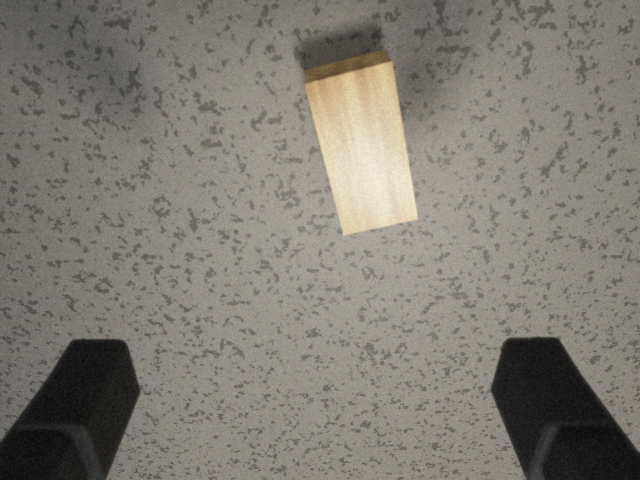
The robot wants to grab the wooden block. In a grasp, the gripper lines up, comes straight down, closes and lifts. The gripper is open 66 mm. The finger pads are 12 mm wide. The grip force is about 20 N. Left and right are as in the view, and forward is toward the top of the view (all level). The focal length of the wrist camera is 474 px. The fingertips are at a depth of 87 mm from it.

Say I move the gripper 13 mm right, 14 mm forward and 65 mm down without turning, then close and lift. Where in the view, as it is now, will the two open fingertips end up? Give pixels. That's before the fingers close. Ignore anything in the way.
(246, 160) and (477, 160)

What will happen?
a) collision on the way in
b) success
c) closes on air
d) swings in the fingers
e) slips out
b

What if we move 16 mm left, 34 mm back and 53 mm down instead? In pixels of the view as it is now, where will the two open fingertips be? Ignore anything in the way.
(160, 319) and (368, 318)

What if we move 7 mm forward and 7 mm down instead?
(139, 312) and (491, 311)
